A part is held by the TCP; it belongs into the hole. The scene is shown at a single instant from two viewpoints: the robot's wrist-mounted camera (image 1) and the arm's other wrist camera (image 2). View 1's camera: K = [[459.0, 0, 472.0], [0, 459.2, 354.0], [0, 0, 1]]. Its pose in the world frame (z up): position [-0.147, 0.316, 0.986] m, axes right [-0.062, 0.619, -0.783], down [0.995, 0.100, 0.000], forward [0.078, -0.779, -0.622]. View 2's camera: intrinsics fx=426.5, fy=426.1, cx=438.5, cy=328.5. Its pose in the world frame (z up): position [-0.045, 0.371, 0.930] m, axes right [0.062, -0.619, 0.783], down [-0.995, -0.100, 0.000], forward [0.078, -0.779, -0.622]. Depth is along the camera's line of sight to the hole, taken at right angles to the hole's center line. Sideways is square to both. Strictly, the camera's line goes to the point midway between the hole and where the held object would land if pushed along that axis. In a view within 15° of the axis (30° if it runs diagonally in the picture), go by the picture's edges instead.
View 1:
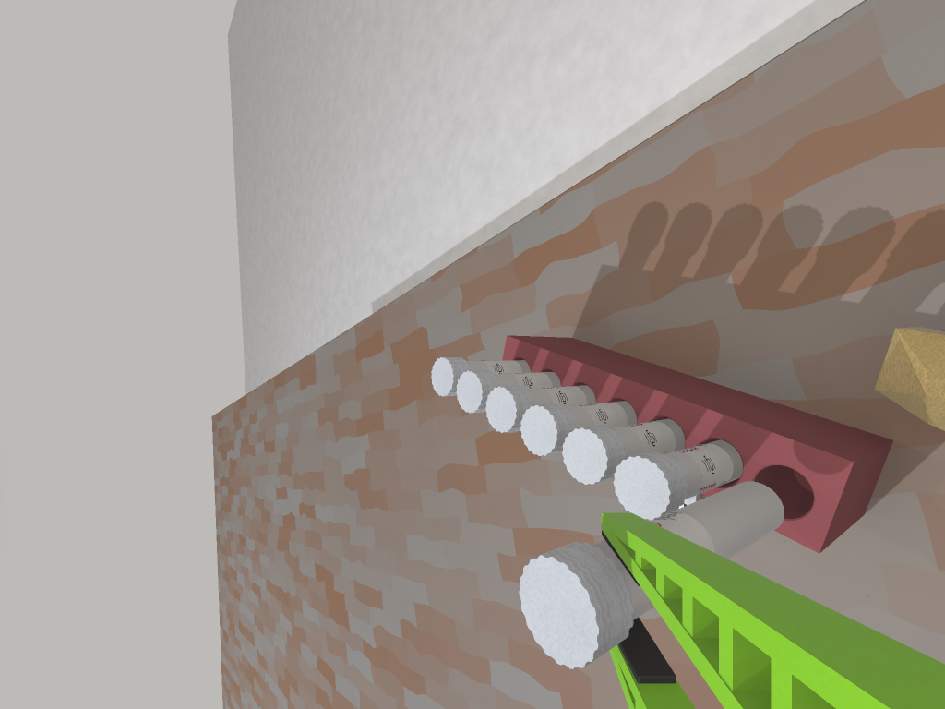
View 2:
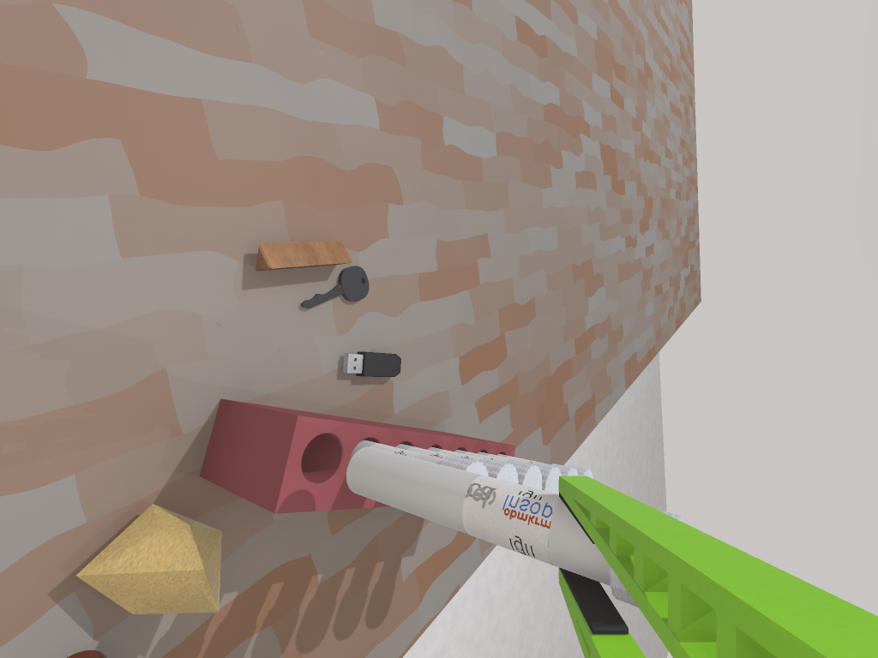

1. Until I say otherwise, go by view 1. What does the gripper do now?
It's lined up and straight, so push it straight in.
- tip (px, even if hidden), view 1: [756, 506]
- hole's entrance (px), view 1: [781, 491]
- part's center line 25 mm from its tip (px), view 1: [725, 522]
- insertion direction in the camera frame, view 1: [0.78, 0.00, 0.62]
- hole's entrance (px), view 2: [323, 458]
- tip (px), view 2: [362, 469]
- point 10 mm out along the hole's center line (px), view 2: [338, 463]
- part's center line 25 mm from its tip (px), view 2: [411, 484]
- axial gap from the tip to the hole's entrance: 24.3 mm
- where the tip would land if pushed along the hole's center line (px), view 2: [323, 457]
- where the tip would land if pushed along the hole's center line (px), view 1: [781, 493]
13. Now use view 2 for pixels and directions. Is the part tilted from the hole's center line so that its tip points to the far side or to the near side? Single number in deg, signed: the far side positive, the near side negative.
0
